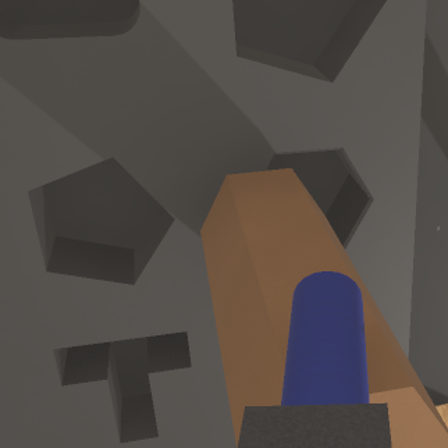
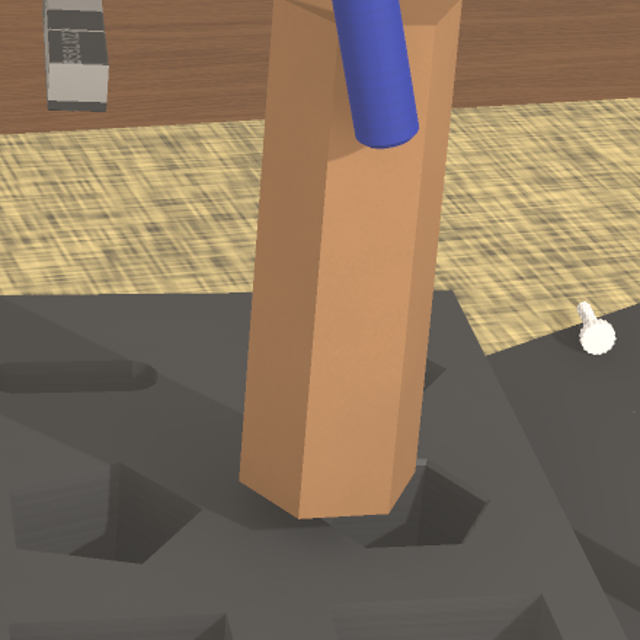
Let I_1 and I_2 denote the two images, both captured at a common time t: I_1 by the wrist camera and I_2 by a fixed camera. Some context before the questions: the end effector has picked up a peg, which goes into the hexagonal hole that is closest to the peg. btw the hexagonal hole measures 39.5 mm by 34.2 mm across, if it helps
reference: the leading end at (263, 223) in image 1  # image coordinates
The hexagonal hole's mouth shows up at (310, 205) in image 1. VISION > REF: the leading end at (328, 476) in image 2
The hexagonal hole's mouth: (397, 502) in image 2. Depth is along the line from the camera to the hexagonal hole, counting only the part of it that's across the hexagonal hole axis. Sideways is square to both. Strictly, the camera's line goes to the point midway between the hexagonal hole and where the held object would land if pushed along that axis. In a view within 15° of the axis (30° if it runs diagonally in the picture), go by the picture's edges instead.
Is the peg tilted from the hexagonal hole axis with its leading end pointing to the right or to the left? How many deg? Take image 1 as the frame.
1° right

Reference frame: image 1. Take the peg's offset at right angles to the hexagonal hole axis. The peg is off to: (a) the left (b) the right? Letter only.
a

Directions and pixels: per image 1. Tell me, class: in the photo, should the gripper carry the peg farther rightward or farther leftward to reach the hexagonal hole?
It should carry it farther rightward.

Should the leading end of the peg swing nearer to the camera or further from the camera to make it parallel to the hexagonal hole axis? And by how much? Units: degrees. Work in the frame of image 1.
0°

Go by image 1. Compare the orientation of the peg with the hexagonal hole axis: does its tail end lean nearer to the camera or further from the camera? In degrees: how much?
0°

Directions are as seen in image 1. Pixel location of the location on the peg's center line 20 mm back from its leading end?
(274, 251)

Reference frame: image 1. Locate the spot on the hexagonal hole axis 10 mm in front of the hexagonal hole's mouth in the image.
(317, 217)

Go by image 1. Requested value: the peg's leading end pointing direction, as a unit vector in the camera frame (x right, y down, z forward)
[-0.24, -0.46, 0.85]

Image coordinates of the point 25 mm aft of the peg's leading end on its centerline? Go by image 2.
(337, 371)

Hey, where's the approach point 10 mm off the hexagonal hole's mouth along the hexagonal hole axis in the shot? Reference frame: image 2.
(402, 461)

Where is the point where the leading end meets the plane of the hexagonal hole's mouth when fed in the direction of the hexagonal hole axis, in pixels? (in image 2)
(325, 507)

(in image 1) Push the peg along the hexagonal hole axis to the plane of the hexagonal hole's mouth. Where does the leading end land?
(260, 213)
